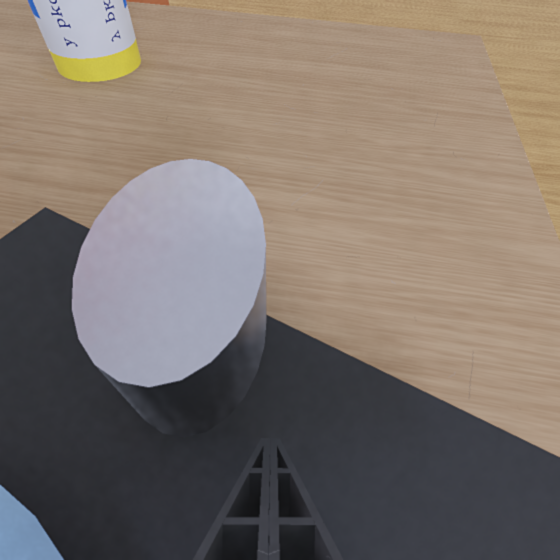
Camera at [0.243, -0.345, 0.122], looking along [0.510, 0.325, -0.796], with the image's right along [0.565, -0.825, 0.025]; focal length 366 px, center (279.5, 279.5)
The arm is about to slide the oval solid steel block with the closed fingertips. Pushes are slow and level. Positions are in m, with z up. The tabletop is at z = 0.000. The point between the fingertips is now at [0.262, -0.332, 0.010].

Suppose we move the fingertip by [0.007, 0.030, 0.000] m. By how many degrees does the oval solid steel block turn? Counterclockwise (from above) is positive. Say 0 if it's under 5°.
-6

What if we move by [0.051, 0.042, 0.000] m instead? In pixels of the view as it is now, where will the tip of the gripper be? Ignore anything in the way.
[257, 271]
